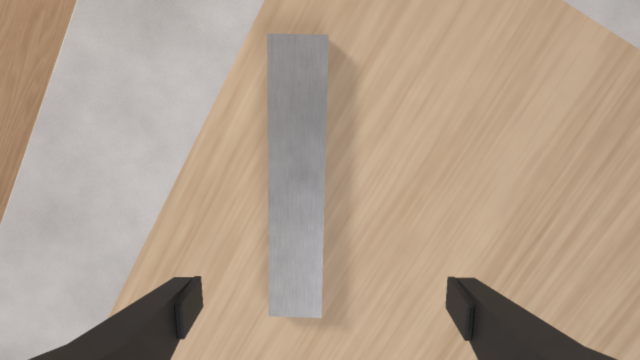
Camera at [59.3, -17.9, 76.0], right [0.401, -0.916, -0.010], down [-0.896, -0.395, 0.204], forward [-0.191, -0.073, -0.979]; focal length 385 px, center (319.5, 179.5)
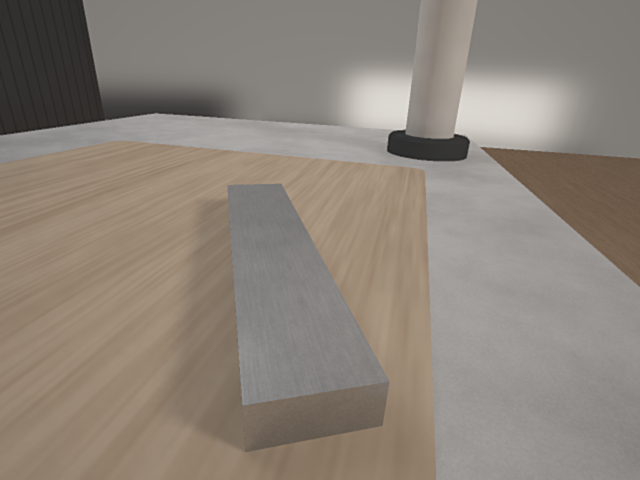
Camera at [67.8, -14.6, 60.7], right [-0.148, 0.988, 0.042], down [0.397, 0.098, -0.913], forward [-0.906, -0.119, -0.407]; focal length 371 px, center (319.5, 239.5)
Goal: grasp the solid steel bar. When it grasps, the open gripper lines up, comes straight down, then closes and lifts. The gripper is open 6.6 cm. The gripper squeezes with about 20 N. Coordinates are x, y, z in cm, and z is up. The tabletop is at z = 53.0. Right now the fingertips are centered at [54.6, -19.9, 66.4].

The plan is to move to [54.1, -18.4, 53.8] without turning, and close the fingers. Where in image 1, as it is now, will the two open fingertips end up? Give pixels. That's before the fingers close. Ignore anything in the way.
[240, 184] and [352, 184]

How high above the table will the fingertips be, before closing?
0.8 cm

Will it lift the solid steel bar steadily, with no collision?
Yes.

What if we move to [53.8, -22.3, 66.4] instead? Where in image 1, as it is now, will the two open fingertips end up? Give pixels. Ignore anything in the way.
[269, 345] and [506, 346]

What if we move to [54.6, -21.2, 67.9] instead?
[235, 340] and [513, 341]
